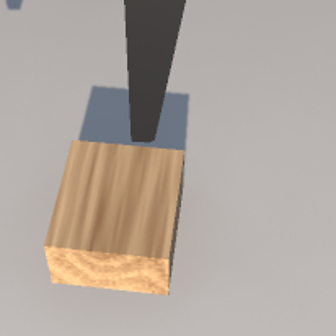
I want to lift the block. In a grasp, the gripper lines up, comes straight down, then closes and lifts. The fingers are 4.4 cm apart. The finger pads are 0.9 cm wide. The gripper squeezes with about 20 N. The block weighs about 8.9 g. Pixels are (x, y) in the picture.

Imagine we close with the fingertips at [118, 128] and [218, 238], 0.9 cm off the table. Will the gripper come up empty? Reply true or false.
true
